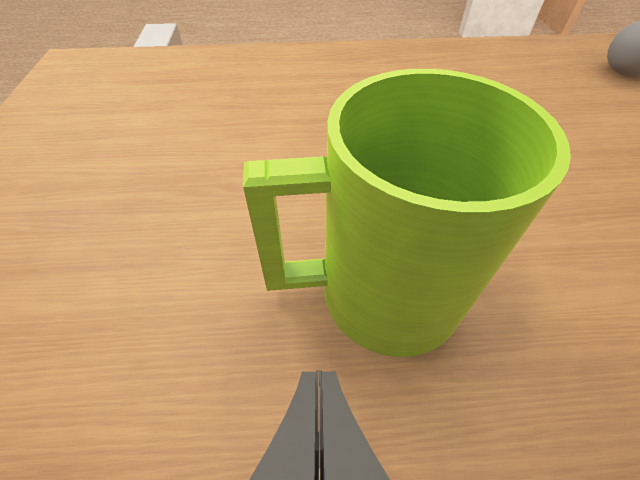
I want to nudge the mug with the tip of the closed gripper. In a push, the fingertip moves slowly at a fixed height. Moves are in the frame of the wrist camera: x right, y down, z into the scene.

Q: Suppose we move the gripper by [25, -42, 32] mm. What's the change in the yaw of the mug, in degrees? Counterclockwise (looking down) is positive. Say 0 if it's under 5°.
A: 0

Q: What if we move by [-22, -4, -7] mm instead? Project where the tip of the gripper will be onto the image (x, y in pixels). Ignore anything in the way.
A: [235, 388]
